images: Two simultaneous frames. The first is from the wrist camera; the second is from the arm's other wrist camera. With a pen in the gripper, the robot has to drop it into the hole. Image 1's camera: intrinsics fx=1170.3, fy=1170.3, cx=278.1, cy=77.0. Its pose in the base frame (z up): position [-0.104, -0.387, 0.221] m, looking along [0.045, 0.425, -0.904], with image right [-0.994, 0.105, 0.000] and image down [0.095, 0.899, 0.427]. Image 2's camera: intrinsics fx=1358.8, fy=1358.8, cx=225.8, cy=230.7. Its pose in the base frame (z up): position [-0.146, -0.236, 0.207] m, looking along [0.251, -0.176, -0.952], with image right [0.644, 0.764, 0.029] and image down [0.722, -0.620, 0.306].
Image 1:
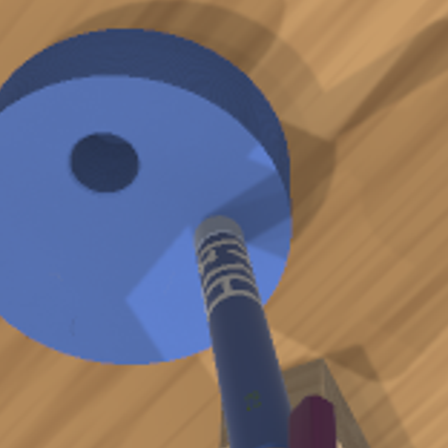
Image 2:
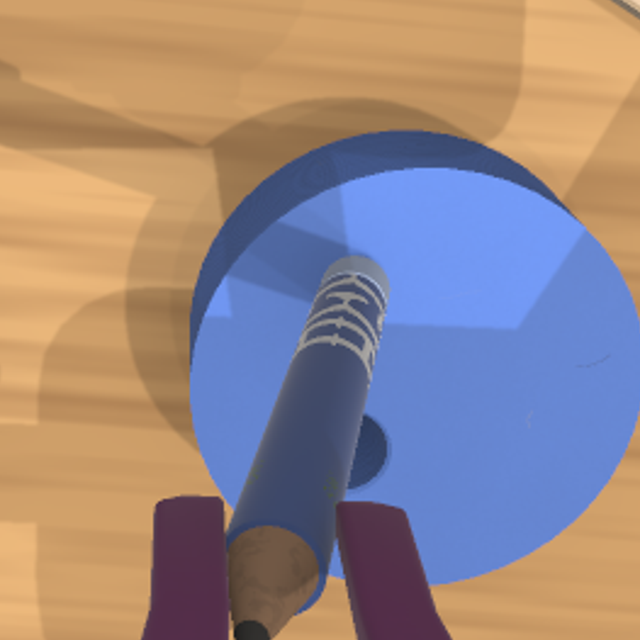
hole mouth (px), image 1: (104, 164)
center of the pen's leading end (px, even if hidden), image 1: (217, 236)
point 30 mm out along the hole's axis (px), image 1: (80, 251)
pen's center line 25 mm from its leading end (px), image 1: (230, 293)
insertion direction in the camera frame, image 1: [0.00, -0.43, 0.90]
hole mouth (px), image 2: (343, 452)
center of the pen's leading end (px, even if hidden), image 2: (356, 286)
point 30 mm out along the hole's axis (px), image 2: (369, 558)
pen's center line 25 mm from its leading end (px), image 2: (337, 348)
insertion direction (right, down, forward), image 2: [-0.03, -0.31, 0.95]
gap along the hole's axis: 1.0 mm
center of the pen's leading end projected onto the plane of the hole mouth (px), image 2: (355, 284)
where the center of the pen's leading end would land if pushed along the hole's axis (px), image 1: (218, 234)
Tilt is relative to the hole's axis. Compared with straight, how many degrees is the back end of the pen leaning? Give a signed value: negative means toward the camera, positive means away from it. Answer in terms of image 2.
-5°
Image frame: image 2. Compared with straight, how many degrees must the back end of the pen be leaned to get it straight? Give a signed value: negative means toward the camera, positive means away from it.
+5°
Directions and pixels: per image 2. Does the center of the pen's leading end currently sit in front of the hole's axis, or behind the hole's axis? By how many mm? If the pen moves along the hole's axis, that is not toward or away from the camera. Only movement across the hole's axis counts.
25.6 mm in front
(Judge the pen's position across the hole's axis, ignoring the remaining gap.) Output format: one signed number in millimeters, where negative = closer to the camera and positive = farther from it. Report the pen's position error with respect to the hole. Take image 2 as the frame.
-25.6
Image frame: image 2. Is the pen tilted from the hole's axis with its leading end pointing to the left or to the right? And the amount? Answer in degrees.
11° right
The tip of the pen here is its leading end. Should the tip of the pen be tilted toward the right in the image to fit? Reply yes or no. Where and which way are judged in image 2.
no
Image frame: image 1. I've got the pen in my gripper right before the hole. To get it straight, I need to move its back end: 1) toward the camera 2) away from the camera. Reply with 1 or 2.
2
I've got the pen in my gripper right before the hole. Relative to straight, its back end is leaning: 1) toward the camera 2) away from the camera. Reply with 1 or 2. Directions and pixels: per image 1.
1
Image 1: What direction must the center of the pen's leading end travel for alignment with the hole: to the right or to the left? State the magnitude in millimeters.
24.3 mm left
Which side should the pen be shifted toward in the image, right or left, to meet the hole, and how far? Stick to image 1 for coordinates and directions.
Left, 24.3 mm
